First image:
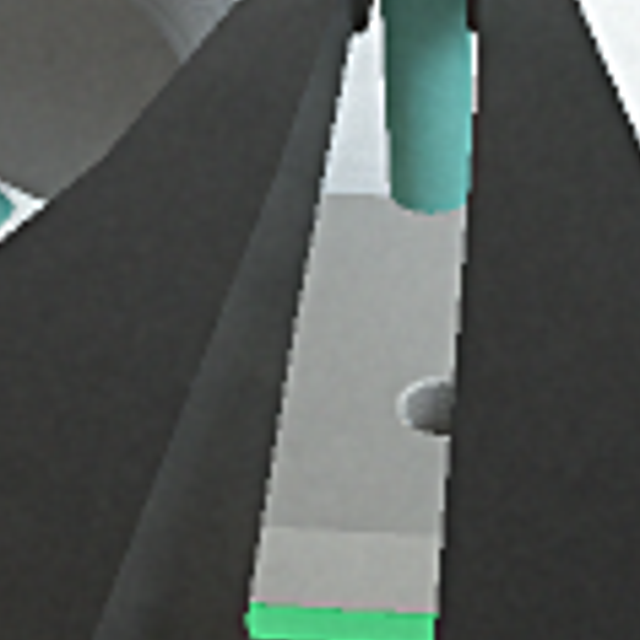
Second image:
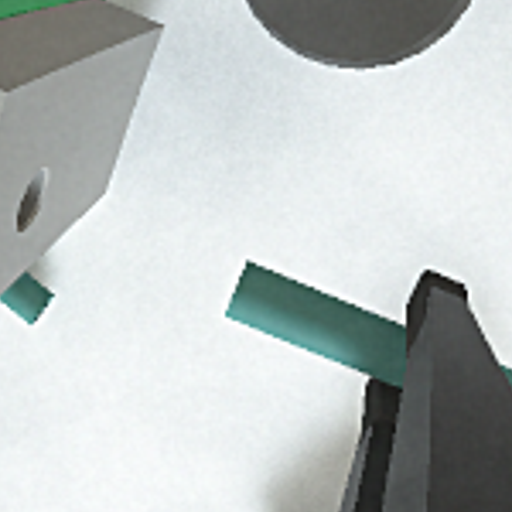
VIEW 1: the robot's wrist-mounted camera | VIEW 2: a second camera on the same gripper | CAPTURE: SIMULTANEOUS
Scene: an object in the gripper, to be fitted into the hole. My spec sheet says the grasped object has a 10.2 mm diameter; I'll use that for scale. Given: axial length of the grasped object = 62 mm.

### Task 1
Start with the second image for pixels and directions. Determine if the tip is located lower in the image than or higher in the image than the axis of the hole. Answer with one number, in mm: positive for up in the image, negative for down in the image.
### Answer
0

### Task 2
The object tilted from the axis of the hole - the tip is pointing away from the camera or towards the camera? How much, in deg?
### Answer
0 degrees
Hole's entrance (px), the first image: (441, 405)
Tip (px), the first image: (431, 189)
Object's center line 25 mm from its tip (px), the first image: (425, 12)
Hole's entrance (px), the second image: (33, 200)
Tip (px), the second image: (235, 288)
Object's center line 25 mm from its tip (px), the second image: (373, 345)
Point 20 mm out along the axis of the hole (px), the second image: (137, 246)
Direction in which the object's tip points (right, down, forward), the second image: [-0.90, -0.39, -0.18]
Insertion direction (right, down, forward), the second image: [-0.90, -0.39, -0.19]
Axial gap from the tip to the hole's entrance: 38 mm
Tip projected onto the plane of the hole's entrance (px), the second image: (33, 198)
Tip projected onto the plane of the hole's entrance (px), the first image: (440, 404)
